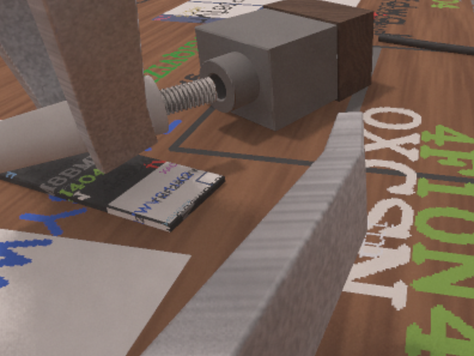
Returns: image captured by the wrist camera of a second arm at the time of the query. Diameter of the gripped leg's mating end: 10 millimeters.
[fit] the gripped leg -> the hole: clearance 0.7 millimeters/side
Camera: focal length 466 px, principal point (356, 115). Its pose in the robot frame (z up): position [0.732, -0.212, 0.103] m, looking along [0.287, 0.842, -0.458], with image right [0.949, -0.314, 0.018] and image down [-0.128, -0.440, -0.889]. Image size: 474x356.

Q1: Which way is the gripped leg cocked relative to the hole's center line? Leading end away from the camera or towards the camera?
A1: towards

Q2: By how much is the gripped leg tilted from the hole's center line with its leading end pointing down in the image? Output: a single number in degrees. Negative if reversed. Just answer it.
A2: 6

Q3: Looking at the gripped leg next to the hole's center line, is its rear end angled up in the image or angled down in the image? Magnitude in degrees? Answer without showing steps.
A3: up, 6 degrees

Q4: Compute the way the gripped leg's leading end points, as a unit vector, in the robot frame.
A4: [0.94, 0.34, 0.02]

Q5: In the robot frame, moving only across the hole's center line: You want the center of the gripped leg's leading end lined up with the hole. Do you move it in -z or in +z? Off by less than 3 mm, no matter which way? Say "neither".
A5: -z

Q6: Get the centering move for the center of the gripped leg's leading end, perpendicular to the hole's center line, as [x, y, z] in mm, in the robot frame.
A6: [-8.8, 12.5, -7.9]

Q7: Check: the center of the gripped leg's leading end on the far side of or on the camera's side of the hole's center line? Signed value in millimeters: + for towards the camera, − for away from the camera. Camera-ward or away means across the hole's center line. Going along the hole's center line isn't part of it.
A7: 17.2
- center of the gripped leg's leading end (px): (212, 89)
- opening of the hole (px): (216, 87)
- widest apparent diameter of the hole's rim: 27 px
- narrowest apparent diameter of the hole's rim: 15 px
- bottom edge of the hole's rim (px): (221, 99)
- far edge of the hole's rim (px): (209, 89)
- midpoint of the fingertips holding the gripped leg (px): (106, 141)
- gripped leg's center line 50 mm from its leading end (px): (62, 130)
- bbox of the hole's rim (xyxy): [207, 74, 225, 99]
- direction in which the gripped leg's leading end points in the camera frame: [0.78, -0.29, 0.55]
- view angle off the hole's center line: 57 degrees
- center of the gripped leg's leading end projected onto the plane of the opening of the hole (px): (238, 78)
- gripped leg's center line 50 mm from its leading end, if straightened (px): (76, 142)
